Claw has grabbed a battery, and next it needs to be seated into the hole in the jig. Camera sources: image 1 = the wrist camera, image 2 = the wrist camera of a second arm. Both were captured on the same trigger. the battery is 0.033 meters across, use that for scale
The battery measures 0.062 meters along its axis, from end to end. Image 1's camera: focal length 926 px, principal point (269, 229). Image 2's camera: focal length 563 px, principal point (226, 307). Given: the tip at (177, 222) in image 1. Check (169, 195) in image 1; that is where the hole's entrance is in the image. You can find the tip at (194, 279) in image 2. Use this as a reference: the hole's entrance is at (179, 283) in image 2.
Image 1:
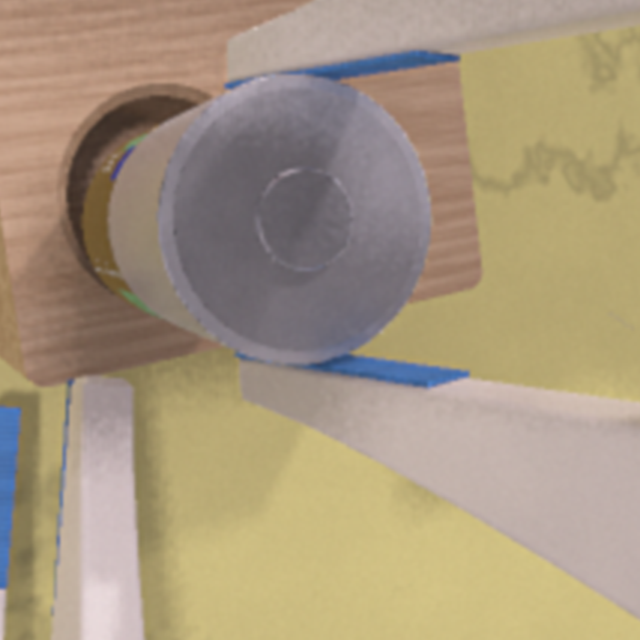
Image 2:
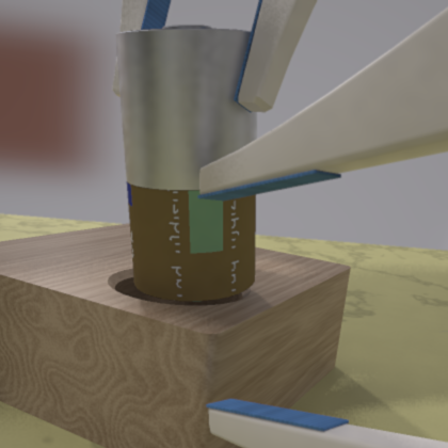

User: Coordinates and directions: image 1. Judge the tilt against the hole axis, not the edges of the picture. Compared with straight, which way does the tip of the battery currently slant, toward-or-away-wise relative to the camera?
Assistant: Away from the camera
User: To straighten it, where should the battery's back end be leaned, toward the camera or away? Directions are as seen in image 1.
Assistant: It should be leaned away from the camera.
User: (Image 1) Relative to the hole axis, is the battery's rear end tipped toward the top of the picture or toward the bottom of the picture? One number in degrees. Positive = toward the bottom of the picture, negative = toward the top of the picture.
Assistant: -1
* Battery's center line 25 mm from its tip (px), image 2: (192, 188)
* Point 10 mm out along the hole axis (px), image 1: (190, 194)
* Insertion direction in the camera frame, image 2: [-0.09, 0.95, 0.30]
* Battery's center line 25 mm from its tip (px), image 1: (216, 221)
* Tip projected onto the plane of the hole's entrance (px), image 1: (173, 222)
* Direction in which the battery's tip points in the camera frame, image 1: [-0.32, 0.00, 0.95]
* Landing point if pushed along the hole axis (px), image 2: (194, 287)
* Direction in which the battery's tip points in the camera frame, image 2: [0.01, 0.92, 0.38]
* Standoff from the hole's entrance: 2 mm
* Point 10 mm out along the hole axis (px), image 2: (182, 248)
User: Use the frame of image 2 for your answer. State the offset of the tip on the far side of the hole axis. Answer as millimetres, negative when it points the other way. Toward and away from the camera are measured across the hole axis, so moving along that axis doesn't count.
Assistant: -3
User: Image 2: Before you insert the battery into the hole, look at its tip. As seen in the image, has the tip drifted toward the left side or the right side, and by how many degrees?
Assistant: The right side, 6 degrees
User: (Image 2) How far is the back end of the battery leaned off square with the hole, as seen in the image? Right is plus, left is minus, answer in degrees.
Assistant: -6°
